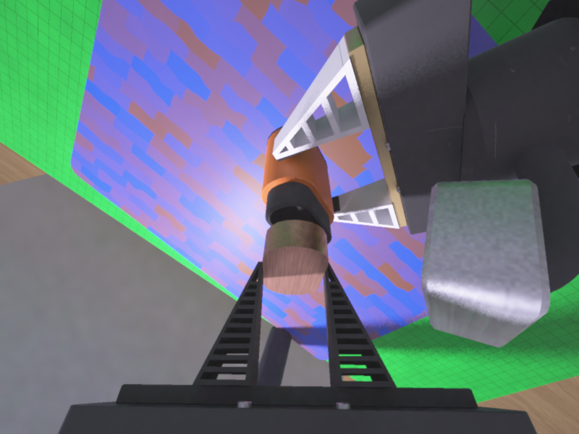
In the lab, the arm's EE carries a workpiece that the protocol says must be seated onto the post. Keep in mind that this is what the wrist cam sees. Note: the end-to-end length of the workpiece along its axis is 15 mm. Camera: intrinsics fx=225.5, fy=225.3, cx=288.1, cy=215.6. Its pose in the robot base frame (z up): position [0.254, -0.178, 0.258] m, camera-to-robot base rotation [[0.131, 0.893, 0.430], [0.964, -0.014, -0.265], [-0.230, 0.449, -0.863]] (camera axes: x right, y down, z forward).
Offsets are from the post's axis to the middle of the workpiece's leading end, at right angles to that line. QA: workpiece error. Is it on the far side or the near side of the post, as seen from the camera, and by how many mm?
Far side, 4 mm

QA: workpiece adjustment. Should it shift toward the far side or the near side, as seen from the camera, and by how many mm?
Near side, 4 mm

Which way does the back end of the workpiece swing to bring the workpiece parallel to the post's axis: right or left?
Right

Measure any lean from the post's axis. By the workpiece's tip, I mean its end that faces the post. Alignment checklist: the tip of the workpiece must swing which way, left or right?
left

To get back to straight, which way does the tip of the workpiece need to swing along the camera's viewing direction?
Toward the camera

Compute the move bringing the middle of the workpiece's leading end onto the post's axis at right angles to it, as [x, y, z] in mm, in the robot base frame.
[-3.1, 4.6, 0.8]

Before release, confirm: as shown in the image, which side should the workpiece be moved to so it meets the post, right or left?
Right

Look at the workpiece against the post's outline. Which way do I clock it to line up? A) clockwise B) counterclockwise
B

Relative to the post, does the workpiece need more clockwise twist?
No.

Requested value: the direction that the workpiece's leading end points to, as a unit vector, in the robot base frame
[-0.40, -0.12, -0.91]

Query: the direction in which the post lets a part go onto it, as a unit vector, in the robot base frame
[-0.45, -0.14, -0.88]

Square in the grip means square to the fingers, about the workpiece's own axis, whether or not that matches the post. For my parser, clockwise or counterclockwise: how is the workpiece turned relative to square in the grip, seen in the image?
clockwise

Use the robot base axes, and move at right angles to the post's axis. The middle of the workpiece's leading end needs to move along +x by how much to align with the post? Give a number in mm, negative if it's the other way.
-3

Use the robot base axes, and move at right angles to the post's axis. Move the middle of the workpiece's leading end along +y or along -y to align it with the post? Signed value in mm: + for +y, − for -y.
5

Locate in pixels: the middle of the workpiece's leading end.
(293, 250)

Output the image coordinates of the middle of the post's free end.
(300, 229)

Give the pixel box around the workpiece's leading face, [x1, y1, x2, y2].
[266, 219, 326, 272]

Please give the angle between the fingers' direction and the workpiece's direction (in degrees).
4°

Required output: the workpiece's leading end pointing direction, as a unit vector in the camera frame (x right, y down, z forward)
[0.04, -0.76, 0.64]

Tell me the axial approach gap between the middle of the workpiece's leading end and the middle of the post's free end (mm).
11 mm

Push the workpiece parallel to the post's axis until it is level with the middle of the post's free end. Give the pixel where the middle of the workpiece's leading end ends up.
(293, 233)

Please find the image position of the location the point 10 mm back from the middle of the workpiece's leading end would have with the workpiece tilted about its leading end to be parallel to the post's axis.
(294, 266)
